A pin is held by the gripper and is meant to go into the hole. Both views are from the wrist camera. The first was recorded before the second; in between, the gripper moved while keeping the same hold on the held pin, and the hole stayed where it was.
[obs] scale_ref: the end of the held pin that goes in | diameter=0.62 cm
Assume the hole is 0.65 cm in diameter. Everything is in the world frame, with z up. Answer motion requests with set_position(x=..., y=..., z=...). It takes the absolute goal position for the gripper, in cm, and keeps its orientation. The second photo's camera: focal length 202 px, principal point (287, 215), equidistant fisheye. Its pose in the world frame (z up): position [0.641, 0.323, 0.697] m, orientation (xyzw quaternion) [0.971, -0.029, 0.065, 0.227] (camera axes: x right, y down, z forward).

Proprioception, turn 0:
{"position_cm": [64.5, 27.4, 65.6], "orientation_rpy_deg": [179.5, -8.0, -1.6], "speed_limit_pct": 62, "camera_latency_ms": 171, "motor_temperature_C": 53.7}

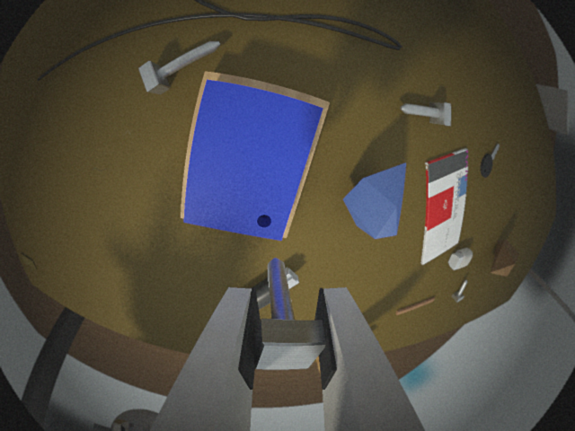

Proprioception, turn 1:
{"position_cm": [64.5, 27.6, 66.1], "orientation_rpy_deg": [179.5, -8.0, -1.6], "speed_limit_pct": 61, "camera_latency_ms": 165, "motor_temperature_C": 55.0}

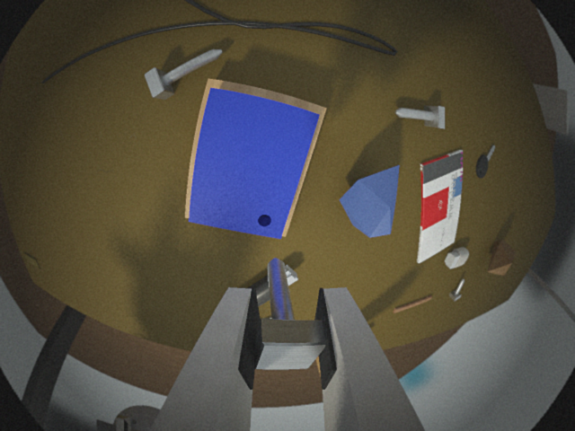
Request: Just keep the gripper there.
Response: set_position(x=64.5, y=27.6, z=66.1)
